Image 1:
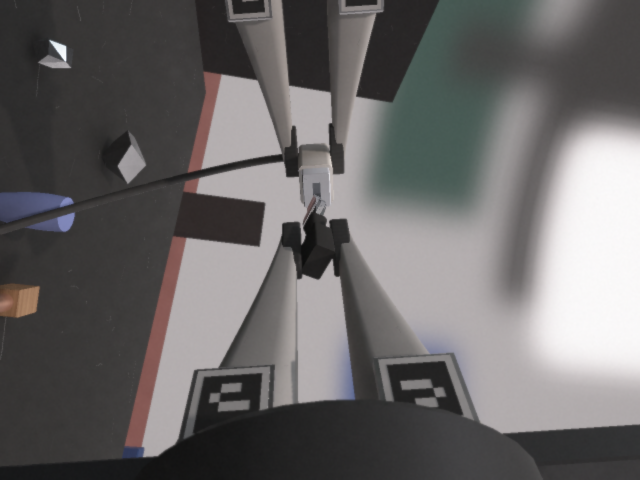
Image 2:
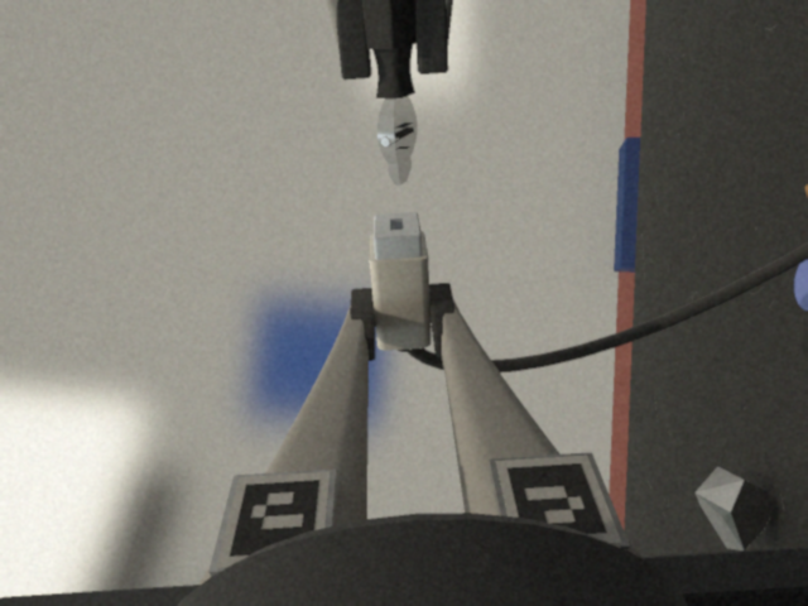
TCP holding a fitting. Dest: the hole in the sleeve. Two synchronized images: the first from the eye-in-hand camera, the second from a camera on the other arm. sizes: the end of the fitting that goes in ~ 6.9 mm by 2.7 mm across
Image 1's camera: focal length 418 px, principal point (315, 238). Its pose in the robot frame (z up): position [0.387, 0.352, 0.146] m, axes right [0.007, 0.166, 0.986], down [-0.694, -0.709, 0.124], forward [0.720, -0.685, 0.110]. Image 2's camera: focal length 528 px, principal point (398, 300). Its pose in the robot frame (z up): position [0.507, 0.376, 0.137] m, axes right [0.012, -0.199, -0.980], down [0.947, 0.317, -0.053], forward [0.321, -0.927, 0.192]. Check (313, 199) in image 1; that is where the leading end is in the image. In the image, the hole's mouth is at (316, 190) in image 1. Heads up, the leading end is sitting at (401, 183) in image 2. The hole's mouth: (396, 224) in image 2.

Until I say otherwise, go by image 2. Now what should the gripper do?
Twist the fitting 29 degrees counterclockwise, as seen from its tail end. Move the fitting 1.7 mm left and 1.7 mm farther from the camera. Then slide it straight in.
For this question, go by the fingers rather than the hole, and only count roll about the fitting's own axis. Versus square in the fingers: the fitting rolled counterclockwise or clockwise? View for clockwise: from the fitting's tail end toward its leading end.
Clockwise
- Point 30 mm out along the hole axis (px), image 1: (319, 226)
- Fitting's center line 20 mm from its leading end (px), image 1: (314, 224)
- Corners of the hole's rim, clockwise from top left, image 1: (312, 183), (320, 182), (321, 198), (313, 199)
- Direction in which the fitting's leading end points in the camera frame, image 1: [-0.03, -0.53, 0.85]
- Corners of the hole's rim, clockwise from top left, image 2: (389, 219), (402, 218), (403, 229), (390, 230)
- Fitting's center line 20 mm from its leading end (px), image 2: (395, 96)
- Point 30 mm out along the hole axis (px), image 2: (388, 102)
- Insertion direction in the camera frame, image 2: [0.06, 0.86, 0.51]
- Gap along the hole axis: 11.3 mm
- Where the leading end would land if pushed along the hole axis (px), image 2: (403, 226)
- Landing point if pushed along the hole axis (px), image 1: (312, 187)
